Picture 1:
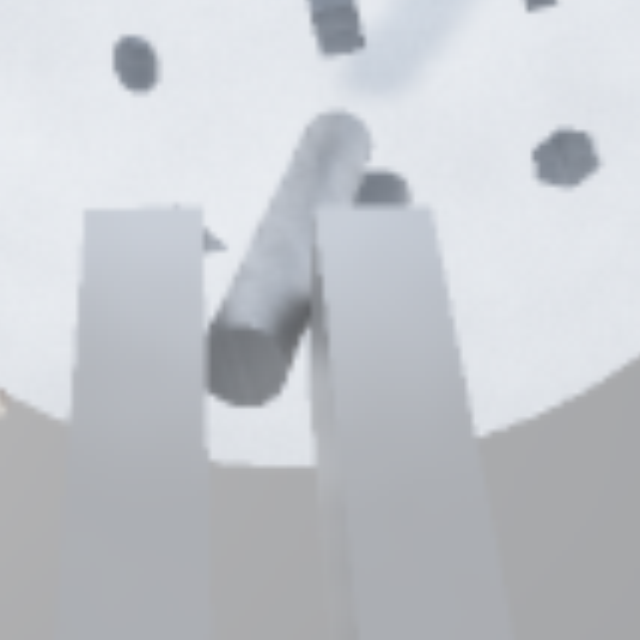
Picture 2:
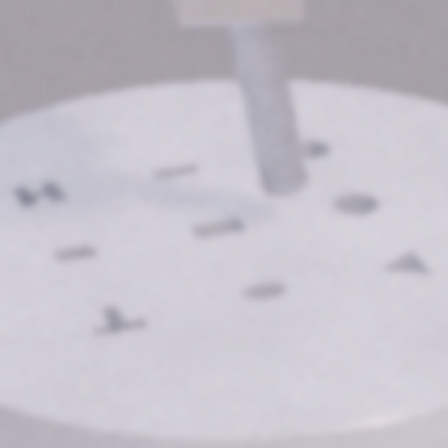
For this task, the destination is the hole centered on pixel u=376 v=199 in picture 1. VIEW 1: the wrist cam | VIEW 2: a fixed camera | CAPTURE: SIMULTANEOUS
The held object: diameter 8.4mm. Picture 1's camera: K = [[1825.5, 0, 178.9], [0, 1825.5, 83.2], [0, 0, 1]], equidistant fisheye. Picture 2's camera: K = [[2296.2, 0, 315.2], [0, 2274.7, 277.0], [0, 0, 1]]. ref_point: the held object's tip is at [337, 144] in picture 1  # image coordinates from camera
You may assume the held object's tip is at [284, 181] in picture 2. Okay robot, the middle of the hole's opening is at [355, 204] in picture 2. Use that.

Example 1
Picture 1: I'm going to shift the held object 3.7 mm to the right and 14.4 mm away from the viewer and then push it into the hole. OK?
Not yet. Swing the held object's back end 11° to the right and 12° away from the viewer, pivoting on its tip. Then make that move, and push it straight in.
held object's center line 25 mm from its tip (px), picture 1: [301, 227]
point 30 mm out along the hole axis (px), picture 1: [401, 344]
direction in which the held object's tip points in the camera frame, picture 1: [0.23, -0.32, 0.92]
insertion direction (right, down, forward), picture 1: [0.00, -0.49, 0.87]
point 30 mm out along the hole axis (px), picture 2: [355, 52]
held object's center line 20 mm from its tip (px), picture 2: [266, 94]
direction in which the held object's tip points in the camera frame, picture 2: [0.14, 0.72, 0.68]
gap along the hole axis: 8.6 mm
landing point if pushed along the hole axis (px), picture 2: [285, 224]
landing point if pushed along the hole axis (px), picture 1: [331, 107]
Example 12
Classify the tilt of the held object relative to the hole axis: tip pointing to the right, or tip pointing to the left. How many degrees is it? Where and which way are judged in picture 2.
right, 8°
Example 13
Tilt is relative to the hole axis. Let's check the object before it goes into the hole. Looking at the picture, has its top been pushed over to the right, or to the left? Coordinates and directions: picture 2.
Left
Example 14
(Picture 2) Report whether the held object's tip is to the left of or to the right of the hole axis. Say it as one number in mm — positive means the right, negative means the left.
-12.6
